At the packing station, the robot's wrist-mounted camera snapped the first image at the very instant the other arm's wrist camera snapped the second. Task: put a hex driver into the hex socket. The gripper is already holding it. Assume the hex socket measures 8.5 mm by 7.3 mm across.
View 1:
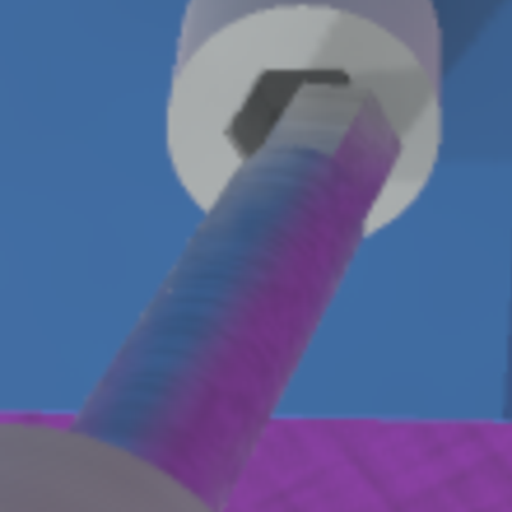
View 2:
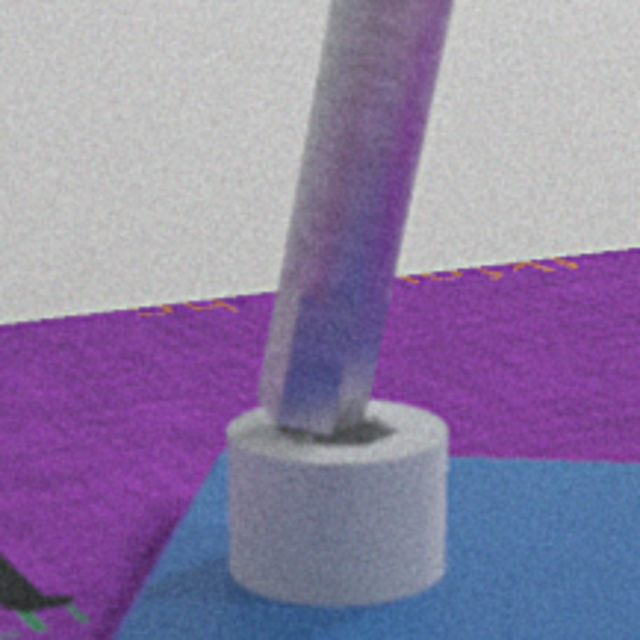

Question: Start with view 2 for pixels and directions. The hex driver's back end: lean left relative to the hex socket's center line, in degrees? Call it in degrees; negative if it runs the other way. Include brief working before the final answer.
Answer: Leading end at (308, 417)
20 mm back along its center line: (364, 140)
If it were straight, that would be at (307, 127)
The difference has a component of 56.7 px right
At about 15.1 px/mm, that's 56.7 / 15.1 = 3.8 mm
Its back end leans asin(3.8 / 20) = 11° that way, so its leading end points left
Final answer: -11

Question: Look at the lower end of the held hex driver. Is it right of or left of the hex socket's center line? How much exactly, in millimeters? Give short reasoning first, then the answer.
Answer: Leading end at (308, 417), hex socket at (337, 429)
Gap along the axis ≈ 0.8 mm
Pushed straight in, it lands at (308, 428)
Its miss has a component of 28.2 px left
Scale that way ≈ 14.12 px/mm
Offset = 28.2 / 14.12 = 2.0 mm
Final answer: 2.0 mm left

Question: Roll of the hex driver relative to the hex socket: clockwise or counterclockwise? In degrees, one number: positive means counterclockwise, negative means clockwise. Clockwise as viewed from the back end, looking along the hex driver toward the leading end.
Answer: 0

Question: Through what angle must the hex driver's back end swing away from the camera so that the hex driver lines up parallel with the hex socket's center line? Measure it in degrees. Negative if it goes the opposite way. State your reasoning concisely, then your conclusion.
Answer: If it were straight, the hex driver would be seen about 73° from end-on
It's seen about 67° from end-on
Its back end leans 73 - 67 = 6° closer to the camera, so its leading end points farther from the camera
Final answer: 6

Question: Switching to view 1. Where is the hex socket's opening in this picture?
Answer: (302, 131)

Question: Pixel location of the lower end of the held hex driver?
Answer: (337, 138)

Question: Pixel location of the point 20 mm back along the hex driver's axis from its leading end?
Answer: (245, 296)

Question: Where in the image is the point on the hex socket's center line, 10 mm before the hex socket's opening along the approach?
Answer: (294, 221)

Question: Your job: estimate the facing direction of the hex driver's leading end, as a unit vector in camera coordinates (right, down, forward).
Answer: [0.32, -0.52, 0.79]

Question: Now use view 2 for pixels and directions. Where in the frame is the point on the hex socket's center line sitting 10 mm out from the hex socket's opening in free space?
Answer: (337, 289)

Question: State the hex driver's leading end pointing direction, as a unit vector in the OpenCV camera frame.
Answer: [-0.18, 0.84, 0.50]

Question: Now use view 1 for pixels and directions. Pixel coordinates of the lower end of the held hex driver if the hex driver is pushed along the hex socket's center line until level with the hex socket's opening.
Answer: (338, 131)
